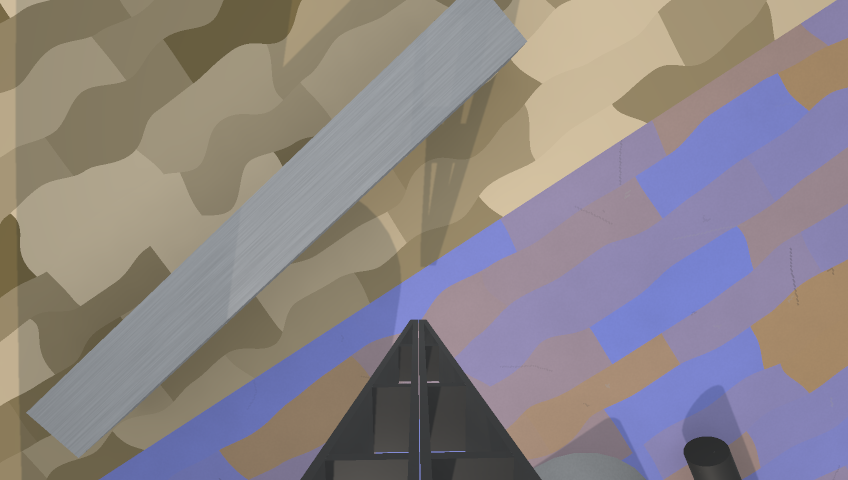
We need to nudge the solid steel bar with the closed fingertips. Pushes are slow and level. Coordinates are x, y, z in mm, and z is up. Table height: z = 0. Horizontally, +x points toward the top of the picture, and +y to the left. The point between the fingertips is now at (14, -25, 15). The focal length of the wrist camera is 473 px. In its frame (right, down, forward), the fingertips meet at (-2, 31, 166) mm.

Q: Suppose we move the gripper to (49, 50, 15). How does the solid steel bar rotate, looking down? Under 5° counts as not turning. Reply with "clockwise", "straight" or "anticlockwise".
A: clockwise

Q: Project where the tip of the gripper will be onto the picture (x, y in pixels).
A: (193, 228)

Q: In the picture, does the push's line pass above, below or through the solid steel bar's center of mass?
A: Below it
